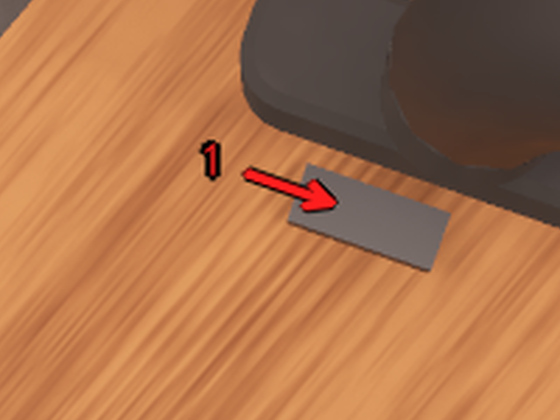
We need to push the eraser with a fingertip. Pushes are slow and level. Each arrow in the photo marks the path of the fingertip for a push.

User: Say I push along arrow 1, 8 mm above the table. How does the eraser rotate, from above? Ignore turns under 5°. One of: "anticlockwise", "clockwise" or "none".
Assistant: none
